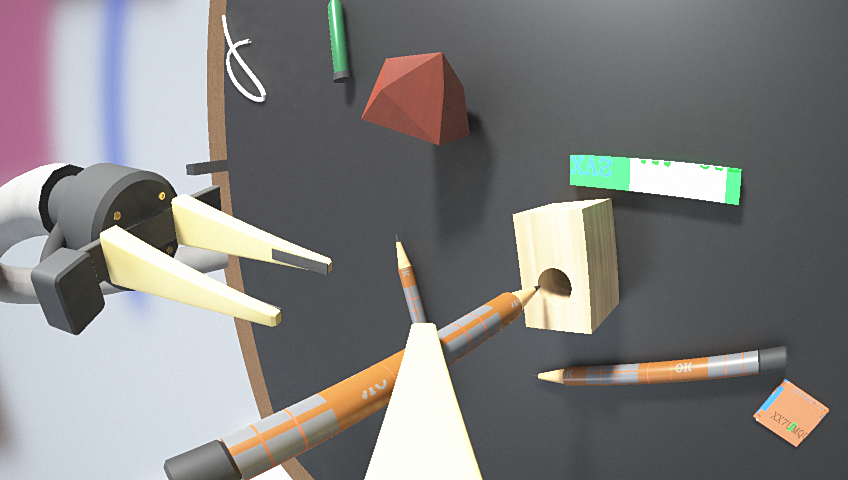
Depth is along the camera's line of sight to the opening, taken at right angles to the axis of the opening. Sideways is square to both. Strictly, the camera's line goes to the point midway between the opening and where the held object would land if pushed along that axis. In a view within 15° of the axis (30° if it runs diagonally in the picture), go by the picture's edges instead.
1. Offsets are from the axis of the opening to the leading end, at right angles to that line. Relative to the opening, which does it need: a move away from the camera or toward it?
toward
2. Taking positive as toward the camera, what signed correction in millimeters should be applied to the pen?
+4 mm
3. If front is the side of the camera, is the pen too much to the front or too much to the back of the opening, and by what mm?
Too much to the back, 4 mm.
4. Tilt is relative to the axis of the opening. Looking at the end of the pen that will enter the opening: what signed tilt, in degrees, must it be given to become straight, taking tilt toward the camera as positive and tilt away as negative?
2°
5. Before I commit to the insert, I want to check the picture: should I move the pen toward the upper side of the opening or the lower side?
Move it toward the lower side in the picture.
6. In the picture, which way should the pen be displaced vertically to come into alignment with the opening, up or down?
Down
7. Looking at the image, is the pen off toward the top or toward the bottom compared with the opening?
It's off toward the top of the image.
